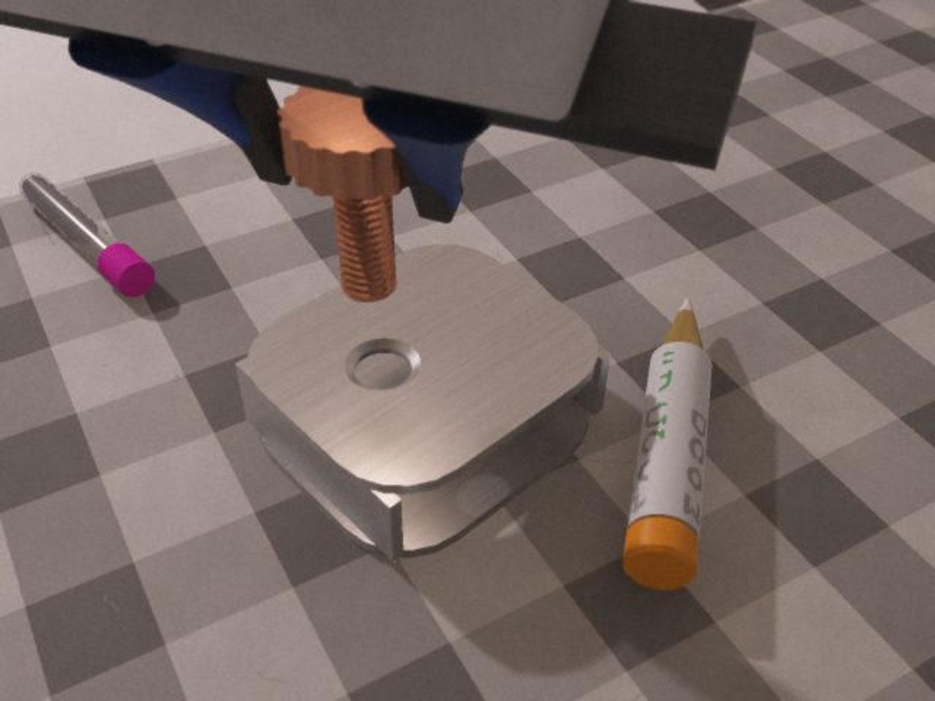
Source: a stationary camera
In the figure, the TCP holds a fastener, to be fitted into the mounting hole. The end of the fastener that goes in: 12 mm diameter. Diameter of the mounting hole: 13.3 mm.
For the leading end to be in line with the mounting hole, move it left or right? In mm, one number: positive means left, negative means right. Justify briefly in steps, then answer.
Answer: Leading end at [369, 286], mounting hole at [382, 363]
Gap along the axis ≈ 23.2 mm
Pushed straight in, it lands at [374, 364]
Its miss has a component of 7.8 px left
Scale that way ≈ 4.4 px/mm
Offset = 7.8 / 4.4 = 1.8 mm
Answer: -1.8

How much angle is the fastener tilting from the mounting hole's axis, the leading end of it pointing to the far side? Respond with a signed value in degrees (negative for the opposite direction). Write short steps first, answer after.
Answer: Leading end at [369, 286]
30 mm back along its center line: [360, 165]
If it were straight, that would be at [360, 165]
The difference has a component of 0.0 px to the near side
At about 2.86 px/mm, that's 0.0 / 2.86 = 0.0 mm
Its top leans asin(0.0 / 30) = 0° that way
Answer: 0

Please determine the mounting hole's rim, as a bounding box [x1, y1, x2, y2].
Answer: [353, 344, 411, 384]

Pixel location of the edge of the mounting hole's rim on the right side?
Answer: [411, 361]

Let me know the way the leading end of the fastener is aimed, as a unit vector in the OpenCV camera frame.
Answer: [-0.01, 0.73, 0.69]

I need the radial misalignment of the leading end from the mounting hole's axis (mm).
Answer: 1.8
